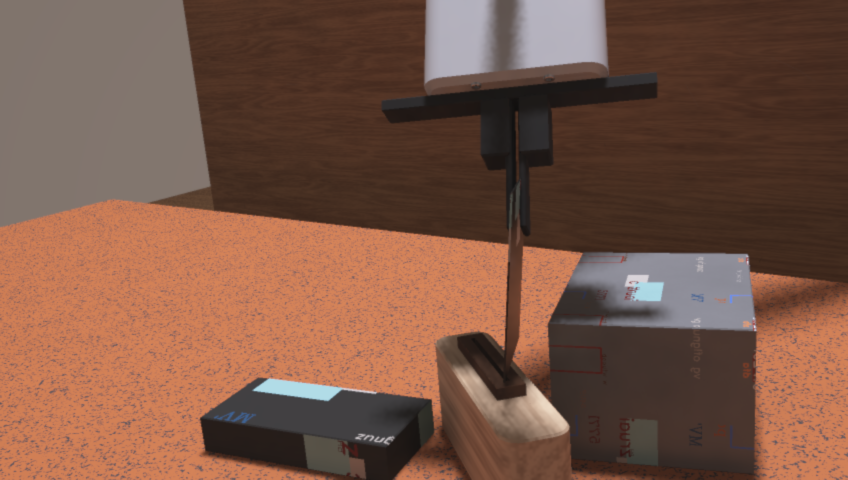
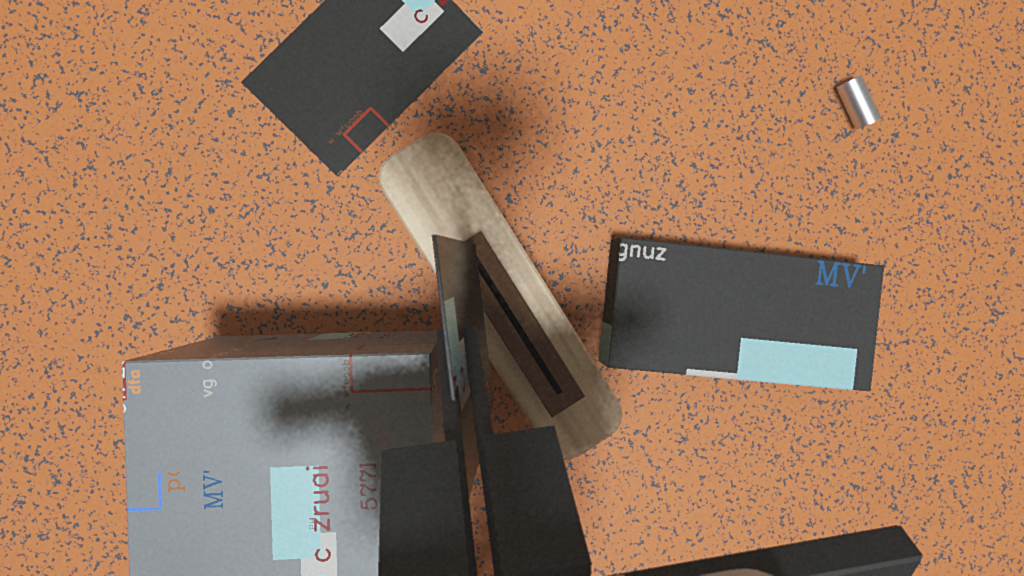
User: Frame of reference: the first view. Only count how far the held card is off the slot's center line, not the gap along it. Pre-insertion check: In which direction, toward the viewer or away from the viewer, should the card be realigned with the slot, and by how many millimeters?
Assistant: Away from the viewer, 3.5 mm
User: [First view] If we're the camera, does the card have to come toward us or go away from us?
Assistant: away from us
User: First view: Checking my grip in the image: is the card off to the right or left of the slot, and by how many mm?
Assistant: Right, 10.7 mm
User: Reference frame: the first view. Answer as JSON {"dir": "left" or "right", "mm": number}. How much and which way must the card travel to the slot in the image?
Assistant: {"dir": "left", "mm": 10.7}
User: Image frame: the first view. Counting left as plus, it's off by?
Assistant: -10.7 mm
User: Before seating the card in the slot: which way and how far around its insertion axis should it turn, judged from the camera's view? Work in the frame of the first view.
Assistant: counterclockwise 26°
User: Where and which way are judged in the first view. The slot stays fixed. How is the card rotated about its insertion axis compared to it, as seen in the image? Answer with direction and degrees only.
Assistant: clockwise 26 degrees
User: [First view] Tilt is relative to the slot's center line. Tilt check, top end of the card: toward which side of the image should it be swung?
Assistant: Left
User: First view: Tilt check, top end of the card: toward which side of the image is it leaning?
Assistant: Right
